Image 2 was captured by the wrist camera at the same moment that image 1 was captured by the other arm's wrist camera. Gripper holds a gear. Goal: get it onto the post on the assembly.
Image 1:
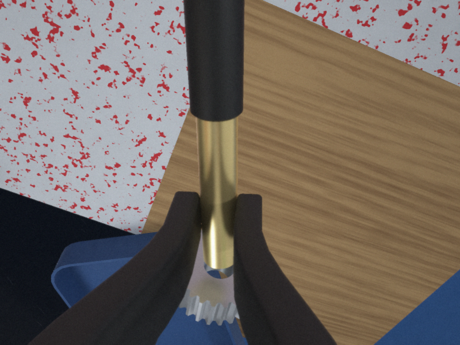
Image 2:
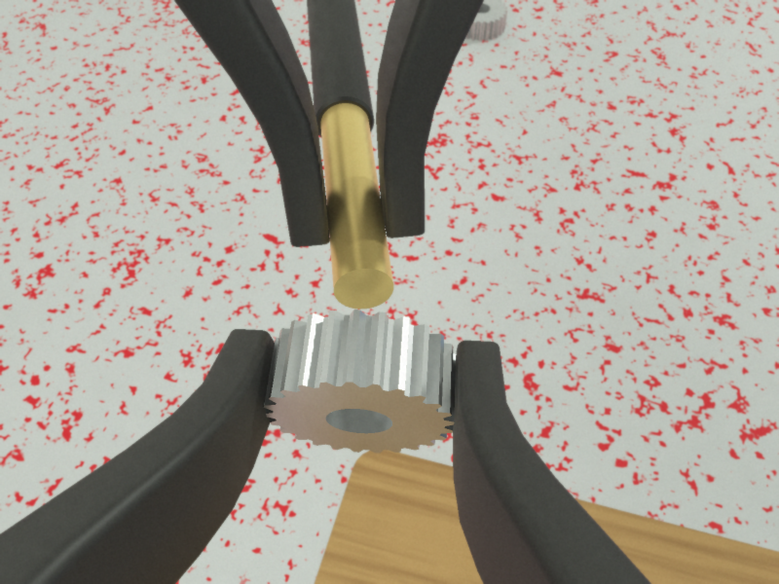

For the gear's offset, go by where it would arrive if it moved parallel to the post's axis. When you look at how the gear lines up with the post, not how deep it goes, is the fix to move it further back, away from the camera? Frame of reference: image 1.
No

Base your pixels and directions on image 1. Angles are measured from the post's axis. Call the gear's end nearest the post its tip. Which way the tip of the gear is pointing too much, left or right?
It points too much to the right.

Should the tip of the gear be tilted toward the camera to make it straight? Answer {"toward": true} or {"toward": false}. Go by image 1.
{"toward": false}

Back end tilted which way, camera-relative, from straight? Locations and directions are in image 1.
Away from the camera.
